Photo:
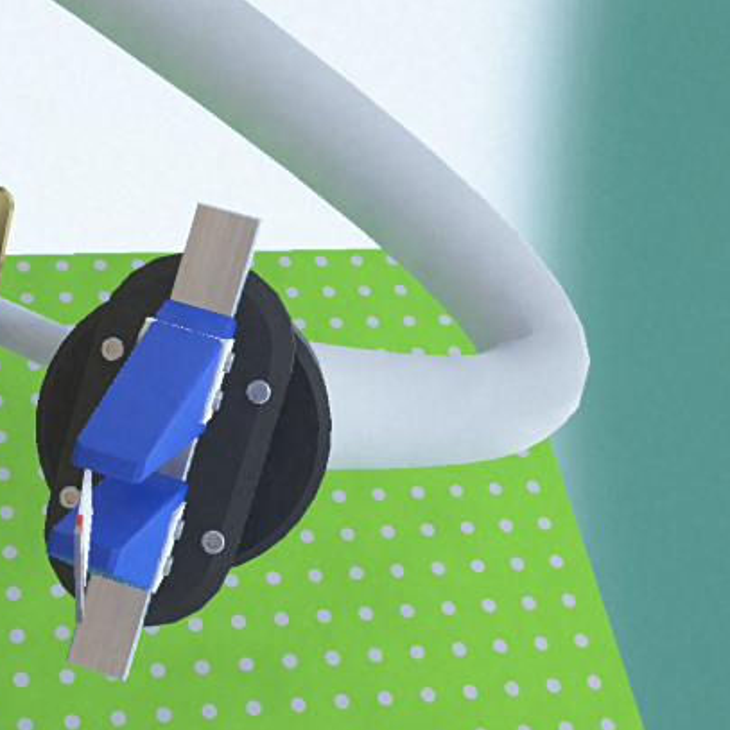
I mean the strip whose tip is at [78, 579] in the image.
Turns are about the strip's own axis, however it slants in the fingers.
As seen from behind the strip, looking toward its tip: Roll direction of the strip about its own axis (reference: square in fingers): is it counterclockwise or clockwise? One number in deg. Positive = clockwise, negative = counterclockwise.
16
